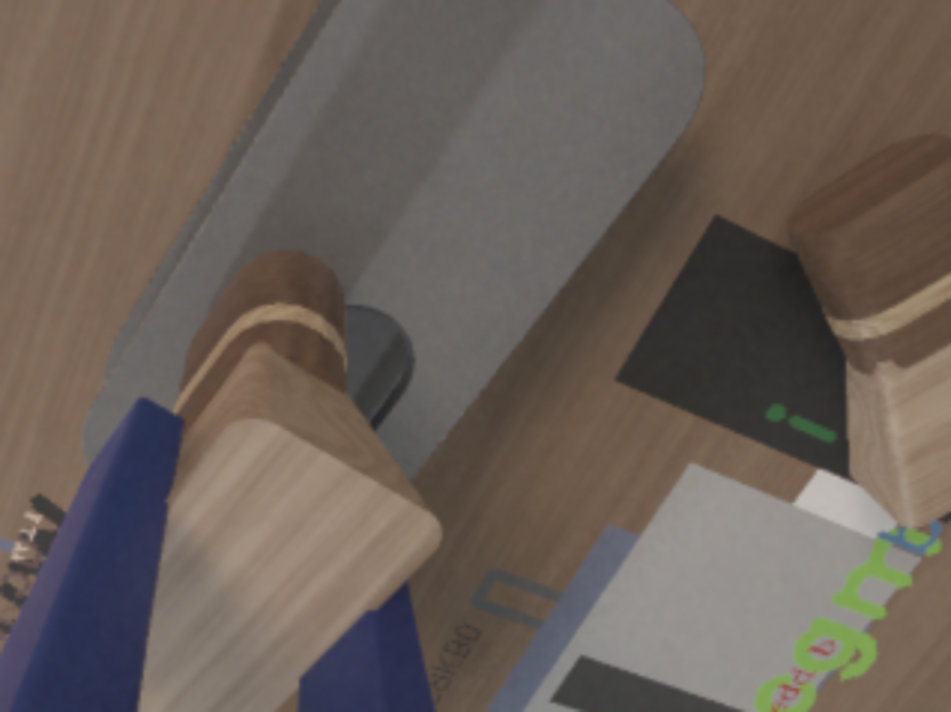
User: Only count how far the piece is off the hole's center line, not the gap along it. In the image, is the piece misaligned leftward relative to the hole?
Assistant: Yes
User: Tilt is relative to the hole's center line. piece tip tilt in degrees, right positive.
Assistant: 3
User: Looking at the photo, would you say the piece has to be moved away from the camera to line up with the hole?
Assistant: Yes
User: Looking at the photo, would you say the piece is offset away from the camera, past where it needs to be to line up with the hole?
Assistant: No
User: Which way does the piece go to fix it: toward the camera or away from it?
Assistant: Away from the camera, 13.0 mm.
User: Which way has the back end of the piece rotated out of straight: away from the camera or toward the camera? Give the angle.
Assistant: Away from the camera, 8°
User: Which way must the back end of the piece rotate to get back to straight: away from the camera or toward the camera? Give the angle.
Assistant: Toward the camera, 8°
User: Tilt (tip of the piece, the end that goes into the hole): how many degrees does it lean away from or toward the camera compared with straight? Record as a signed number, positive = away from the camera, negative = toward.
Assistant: -8°
